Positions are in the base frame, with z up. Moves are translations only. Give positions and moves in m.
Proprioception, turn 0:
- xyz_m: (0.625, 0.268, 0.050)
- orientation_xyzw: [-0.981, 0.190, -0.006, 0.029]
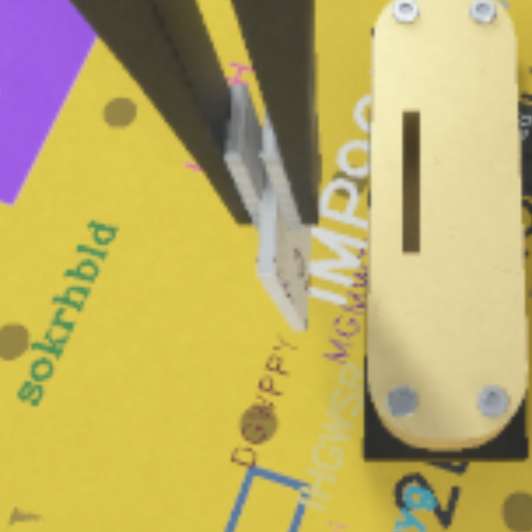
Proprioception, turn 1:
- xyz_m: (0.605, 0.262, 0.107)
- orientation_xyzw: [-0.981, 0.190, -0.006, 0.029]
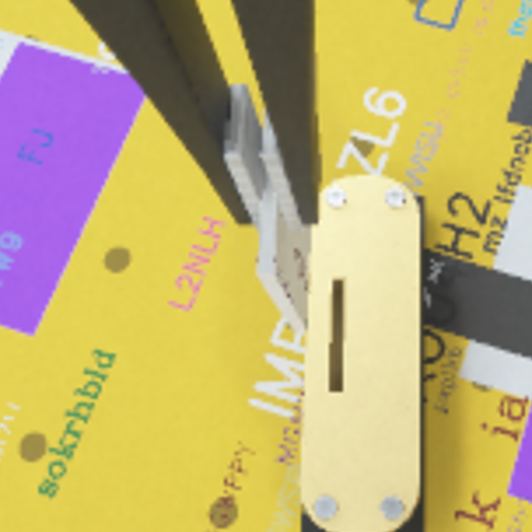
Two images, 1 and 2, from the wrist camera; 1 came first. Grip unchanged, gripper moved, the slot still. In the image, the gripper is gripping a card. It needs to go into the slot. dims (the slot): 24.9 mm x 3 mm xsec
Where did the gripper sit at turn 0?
(0.625, 0.268, 0.050)
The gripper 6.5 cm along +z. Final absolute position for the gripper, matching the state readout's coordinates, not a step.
(0.605, 0.262, 0.172)
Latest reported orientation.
[-0.981, 0.190, -0.006, 0.029]
